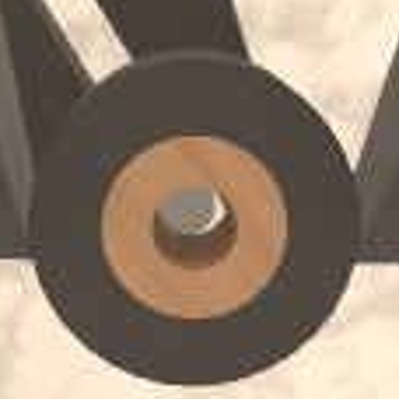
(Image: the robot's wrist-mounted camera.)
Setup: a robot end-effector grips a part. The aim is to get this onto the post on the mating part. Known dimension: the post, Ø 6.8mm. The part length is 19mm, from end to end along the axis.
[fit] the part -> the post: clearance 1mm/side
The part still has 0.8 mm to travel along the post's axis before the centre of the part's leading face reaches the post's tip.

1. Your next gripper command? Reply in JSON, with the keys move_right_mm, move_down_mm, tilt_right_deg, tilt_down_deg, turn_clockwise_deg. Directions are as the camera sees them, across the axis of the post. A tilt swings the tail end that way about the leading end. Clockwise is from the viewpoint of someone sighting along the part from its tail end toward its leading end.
{"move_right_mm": -0.4, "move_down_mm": 1.4, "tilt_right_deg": 0, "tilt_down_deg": 0, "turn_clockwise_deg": 0}
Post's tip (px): [187, 208]
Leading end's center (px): [190, 197]
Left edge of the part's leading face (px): [46, 198]
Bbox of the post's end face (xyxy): [165, 187, 208, 229]
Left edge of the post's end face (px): [165, 208]
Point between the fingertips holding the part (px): [192, 229]
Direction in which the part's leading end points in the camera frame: [-0.01, -0.29, 0.96]
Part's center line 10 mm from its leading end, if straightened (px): [192, 213]
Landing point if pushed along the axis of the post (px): [190, 196]
